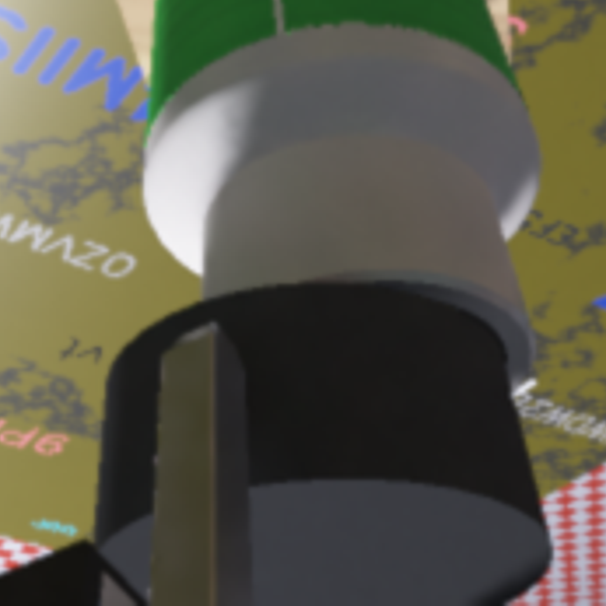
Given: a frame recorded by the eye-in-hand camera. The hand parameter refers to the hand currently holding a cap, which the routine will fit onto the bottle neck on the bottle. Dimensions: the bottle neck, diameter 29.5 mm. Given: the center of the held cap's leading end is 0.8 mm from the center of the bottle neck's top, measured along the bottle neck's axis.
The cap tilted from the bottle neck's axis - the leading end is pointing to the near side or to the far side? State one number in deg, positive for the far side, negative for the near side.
-2

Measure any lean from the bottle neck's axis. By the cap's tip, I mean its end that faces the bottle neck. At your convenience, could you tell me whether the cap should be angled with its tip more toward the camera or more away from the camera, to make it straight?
Away

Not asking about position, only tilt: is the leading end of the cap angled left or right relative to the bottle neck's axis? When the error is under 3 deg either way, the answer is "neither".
neither

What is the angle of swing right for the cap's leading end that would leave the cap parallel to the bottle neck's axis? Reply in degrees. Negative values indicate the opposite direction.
0
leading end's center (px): (304, 385)
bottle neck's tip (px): (369, 373)
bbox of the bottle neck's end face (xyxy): [209, 281, 530, 449]
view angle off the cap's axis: 68 deg
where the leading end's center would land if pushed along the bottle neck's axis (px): (303, 375)
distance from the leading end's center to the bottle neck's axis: 6 mm
